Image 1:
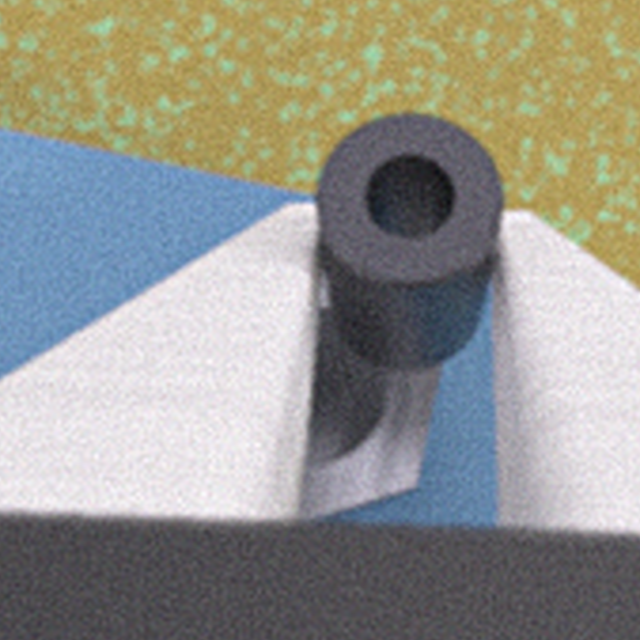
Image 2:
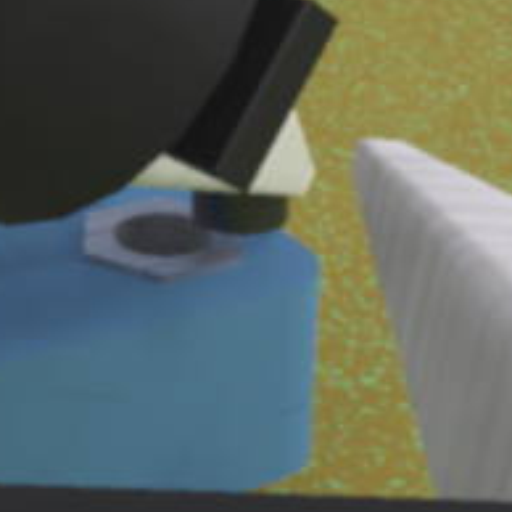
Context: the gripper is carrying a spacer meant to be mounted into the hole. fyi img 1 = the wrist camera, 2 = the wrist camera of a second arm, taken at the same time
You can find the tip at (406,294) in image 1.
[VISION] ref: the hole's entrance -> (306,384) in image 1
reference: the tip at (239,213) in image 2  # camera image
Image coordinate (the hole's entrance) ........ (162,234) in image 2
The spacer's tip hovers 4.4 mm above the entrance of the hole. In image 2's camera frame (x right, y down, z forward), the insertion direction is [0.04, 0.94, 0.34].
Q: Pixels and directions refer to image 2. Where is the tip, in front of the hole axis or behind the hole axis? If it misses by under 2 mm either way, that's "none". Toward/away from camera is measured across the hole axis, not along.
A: none
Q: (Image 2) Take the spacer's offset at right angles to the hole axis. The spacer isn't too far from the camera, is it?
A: No, it isn't.
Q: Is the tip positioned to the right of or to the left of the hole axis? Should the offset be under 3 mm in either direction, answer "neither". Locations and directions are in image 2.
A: Right
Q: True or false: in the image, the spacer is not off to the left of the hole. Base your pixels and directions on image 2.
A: True
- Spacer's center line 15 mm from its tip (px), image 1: (408,235)
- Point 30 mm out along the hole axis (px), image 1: (284,272)
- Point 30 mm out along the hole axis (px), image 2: (164,45)
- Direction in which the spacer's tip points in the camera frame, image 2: [0.04, 0.94, 0.35]
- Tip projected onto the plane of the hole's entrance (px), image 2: (238,241)
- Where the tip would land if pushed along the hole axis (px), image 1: (405,309)
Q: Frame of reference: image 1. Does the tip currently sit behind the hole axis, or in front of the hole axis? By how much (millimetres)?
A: 6.3 mm behind
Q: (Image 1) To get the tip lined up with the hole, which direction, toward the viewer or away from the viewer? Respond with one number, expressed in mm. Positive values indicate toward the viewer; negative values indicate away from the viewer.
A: +6.3
